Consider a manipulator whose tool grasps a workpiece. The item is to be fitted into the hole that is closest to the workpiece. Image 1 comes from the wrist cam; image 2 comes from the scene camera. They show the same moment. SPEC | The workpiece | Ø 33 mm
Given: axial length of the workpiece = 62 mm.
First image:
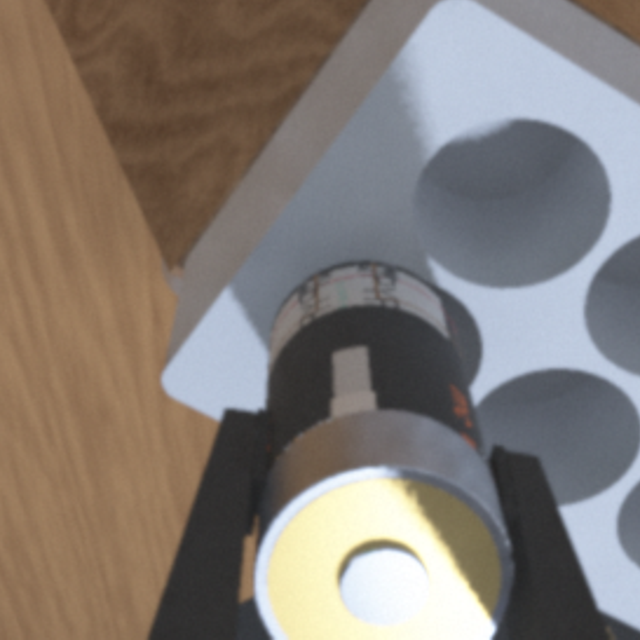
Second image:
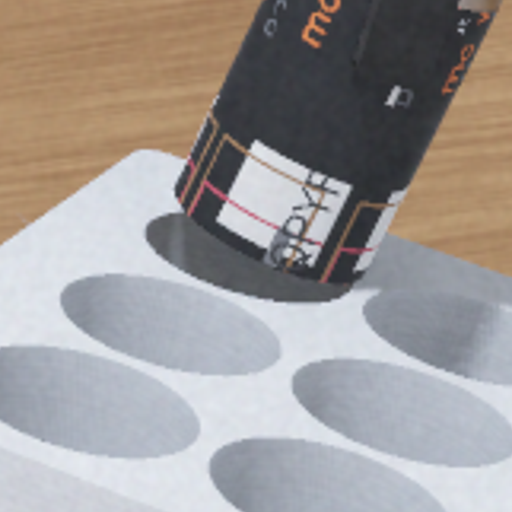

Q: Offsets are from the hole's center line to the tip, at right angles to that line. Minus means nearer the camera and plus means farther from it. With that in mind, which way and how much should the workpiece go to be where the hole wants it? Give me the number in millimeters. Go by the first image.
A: +4.0 mm

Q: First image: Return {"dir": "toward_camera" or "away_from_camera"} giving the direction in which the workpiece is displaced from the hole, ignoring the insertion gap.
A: {"dir": "toward_camera"}
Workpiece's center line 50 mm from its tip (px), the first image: [379, 526]
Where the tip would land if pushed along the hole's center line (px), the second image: [263, 247]
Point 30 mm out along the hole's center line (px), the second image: [299, 78]

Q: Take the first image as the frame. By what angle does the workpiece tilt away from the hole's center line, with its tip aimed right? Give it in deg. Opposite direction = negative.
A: -2
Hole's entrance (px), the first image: [389, 353]
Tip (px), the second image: [268, 231]
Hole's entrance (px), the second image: [248, 256]
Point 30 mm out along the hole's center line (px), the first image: [396, 476]

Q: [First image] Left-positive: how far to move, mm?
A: -4.6 mm

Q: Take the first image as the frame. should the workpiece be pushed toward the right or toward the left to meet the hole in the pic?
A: toward the right
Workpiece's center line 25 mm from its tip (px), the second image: [336, 92]
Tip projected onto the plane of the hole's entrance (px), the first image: [362, 336]
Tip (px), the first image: [363, 346]

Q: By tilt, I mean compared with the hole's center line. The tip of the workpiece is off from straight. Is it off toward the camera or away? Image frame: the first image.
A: away

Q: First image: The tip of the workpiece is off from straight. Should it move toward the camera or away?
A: toward

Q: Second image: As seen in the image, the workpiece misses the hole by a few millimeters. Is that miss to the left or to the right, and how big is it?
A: To the right, 1.9 mm

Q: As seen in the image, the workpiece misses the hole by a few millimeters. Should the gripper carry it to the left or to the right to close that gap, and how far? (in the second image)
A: To the left, 1.9 mm
